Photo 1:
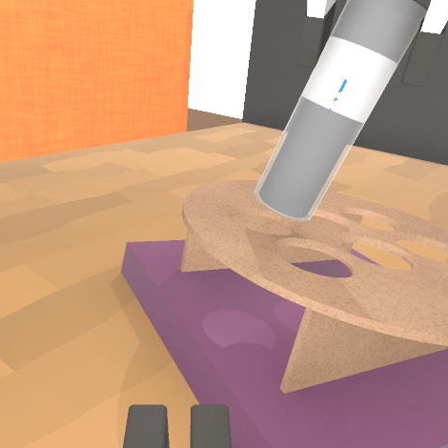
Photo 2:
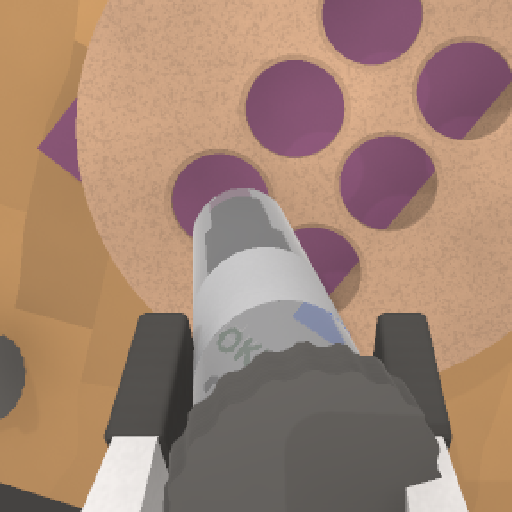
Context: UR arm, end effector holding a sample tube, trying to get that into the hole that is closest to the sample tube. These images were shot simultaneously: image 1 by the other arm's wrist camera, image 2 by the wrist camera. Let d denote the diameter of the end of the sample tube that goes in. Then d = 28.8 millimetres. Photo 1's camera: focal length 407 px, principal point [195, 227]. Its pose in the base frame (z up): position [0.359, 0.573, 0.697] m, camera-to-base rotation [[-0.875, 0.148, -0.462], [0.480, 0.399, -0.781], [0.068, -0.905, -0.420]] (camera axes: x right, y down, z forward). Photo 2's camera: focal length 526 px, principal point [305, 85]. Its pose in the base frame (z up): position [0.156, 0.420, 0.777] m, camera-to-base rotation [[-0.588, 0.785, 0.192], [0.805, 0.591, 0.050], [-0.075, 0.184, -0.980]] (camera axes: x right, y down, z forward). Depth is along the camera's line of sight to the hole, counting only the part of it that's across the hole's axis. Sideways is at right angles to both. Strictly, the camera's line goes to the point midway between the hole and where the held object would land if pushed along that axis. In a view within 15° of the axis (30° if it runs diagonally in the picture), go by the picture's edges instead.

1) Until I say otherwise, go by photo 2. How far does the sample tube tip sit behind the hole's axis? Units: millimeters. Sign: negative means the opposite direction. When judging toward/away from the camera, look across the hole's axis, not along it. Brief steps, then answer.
Photo 2: leading end at [240, 233], hole at [219, 203]
Photo 1: leading end at [281, 206], hole at [262, 219]
Let g be the gap along the axis, d the offset away from photo 2's camera, and s the offset to the right in photo 2
s ≈ 9.9 mm
In photo 2 it looks 5.1 mm out along the axis: 0.34 g + 0.94 d - 0.08 s = 5.1
In photo 1 it looks 8.1 mm out along the axis: 0.95 g - 0.26 d - 0.17 s = 8.1
Solving: g = 10.9 mm, d = 2.3 mm
Answer: 2.3
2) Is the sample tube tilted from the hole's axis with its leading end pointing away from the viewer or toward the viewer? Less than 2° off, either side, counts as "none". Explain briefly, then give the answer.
Leading end at [240, 233]
50 mm back along its center line: [261, 315]
If it were straight, that would be at [211, 321]
The difference has a component of 21.0 px toward the viewer
At about 4.49 px/mm, that's 21.0 / 4.49 = 4.7 mm
Its rear end leans asin(4.7 / 50) = 5° that way, so its leading end points away from the viewer
Answer: away
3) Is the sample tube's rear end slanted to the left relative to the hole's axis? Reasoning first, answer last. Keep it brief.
Leading end at [240, 233]
50 mm back along its center line: [261, 315]
If it were straight, that would be at [211, 321]
The difference has a component of 43.9 px to the right
At about 4.69 px/mm, that's 43.9 / 4.69 = 9.4 mm
Its rear end leans asin(9.4 / 50) = 11° that way, so its leading end points to the left
Answer: no
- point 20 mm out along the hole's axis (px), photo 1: [272, 181]
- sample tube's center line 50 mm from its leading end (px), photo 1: [334, 105]
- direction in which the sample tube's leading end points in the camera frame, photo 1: [-0.36, 0.83, 0.41]
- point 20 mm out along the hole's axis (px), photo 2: [207, 225]
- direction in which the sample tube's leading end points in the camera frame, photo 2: [-0.21, -0.08, 0.97]
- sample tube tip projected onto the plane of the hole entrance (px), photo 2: [244, 221]
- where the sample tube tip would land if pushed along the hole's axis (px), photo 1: [275, 228]
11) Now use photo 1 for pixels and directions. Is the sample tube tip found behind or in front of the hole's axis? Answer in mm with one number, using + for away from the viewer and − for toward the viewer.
-7.3
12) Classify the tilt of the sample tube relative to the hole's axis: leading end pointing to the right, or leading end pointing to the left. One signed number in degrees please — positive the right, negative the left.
-12
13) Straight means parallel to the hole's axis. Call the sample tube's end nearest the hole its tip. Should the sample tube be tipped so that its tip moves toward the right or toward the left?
Its tip should move toward the right.
